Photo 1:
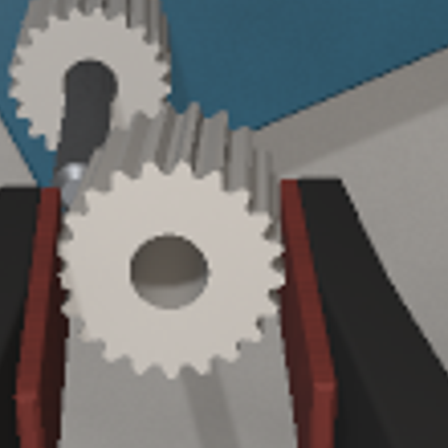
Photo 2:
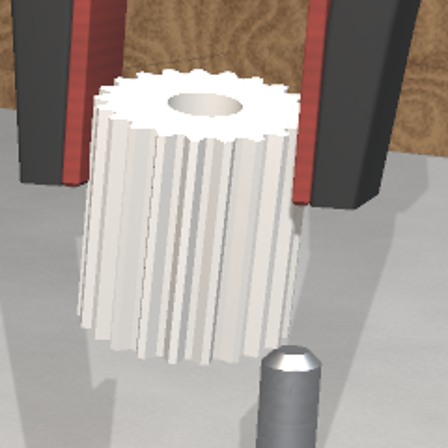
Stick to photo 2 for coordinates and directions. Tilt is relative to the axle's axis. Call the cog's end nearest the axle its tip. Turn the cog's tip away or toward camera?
toward
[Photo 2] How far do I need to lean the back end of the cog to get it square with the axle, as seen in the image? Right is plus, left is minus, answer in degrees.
-3°
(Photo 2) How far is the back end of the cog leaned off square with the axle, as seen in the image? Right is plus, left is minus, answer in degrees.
3°
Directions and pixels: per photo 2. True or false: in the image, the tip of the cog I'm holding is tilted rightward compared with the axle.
False
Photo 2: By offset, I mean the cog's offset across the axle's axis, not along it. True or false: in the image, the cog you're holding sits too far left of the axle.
True
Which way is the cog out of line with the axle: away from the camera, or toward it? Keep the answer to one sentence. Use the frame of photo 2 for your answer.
It is out of line away from the camera.
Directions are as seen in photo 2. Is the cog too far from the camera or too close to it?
Too far from the camera, by 2.3 mm.
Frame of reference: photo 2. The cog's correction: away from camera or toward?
Toward the camera.
